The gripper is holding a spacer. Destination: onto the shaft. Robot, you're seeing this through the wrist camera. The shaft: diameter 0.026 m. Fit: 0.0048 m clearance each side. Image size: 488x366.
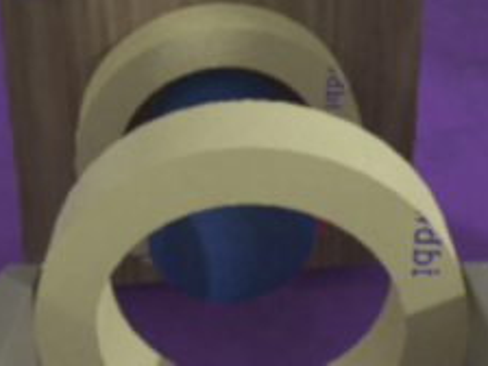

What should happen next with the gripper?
Tilt the spacer's tail end 6° to the right, pivoting on its leading end. Move the spacer 11.4 mm away from the viewer. Then push it straight on.
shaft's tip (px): (233, 244)
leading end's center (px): (249, 272)
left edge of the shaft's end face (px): (161, 257)
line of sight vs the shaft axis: 42°
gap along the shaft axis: 17.7 mm
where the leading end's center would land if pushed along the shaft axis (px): (234, 179)
